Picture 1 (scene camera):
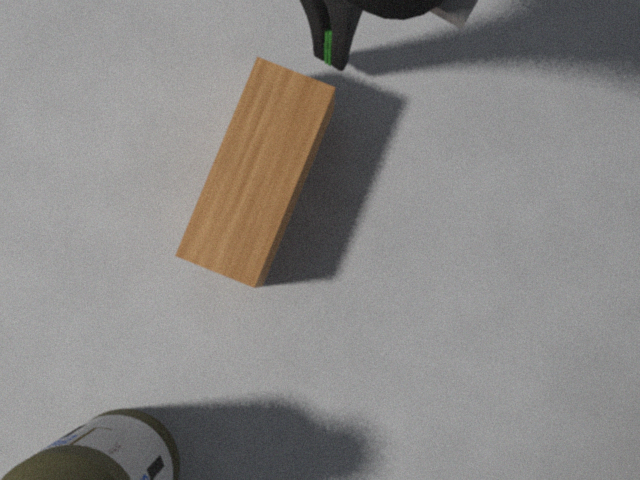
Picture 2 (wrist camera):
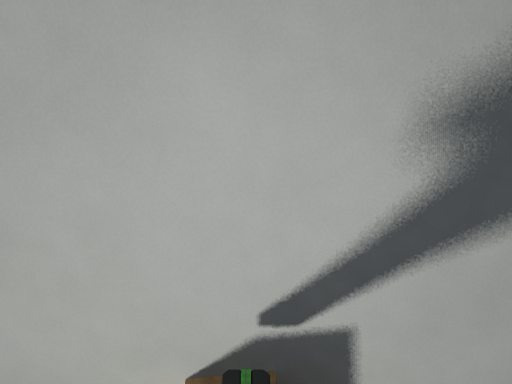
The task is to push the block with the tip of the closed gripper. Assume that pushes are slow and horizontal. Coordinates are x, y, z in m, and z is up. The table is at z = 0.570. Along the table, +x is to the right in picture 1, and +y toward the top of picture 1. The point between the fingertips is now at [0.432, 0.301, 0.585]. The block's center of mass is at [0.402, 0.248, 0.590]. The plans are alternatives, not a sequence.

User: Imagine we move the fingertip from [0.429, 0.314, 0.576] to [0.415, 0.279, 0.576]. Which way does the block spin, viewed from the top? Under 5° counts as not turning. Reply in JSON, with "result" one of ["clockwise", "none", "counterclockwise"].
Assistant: {"result": "none"}

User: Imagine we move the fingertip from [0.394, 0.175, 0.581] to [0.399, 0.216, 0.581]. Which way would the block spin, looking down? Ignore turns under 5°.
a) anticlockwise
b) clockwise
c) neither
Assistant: c

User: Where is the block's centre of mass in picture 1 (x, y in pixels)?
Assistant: [259, 177]

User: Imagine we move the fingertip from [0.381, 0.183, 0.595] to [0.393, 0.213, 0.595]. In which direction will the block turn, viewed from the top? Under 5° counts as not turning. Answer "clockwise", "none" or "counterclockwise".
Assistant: none

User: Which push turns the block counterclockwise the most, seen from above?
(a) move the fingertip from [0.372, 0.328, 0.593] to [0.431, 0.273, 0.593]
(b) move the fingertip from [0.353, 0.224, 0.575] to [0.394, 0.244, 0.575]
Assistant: (b)

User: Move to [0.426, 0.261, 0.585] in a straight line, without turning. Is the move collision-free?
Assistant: No

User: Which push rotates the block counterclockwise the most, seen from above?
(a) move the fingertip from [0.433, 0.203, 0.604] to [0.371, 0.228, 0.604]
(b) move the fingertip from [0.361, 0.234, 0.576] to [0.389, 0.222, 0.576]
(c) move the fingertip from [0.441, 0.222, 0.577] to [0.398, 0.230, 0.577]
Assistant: (b)

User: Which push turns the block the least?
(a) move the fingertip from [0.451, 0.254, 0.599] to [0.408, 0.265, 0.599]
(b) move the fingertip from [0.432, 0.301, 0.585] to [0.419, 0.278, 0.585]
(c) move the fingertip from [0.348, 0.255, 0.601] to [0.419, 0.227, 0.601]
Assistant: (b)

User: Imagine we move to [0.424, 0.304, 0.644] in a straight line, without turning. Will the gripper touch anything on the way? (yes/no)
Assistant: no

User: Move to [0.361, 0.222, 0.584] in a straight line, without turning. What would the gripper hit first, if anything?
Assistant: The block
